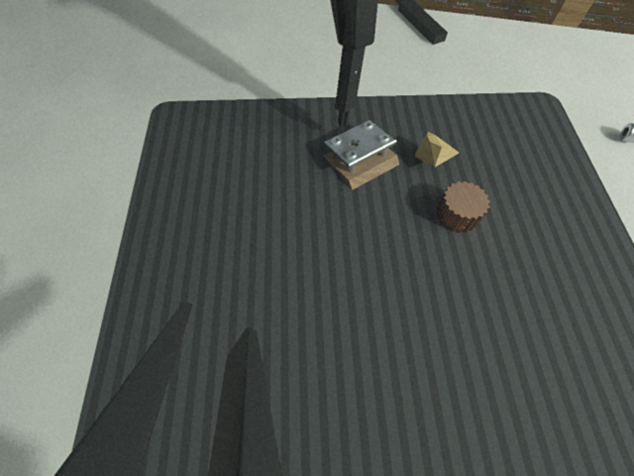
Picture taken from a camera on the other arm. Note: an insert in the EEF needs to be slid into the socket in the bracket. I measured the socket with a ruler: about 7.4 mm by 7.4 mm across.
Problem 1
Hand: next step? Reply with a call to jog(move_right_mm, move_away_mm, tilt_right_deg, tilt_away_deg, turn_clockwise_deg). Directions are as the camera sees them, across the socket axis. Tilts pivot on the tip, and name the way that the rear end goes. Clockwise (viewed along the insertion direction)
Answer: jog(7.3, -16.0, -9, -6, 18)
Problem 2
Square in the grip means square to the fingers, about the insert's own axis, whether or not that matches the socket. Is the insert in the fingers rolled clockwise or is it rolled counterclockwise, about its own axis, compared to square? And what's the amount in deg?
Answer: Hard to tell from this view: somewhere between 2 deg clockwise and 31 deg counterclockwise. I'd look again from closer, or from another side.
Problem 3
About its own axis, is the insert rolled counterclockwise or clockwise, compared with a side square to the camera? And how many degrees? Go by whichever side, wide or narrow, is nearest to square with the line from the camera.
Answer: Unclear from this view: somewhere between 39 deg clockwise and 5 deg clockwise. A closer look or another angle would help.
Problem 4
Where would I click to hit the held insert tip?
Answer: (342, 123)
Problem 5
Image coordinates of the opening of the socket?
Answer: (354, 142)
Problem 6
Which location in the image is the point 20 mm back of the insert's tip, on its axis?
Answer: (346, 95)
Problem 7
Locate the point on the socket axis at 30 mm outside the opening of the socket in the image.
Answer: (354, 101)
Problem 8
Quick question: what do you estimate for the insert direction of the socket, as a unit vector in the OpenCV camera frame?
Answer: [0.08, 0.59, 0.80]
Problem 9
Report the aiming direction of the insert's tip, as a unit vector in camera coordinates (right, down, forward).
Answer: [-0.08, 0.67, 0.74]
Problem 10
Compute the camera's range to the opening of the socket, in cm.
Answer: 24.5 cm
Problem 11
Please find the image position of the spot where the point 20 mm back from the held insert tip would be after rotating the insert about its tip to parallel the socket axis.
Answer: (341, 96)
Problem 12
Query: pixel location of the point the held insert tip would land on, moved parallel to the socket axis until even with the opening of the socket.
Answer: (342, 127)
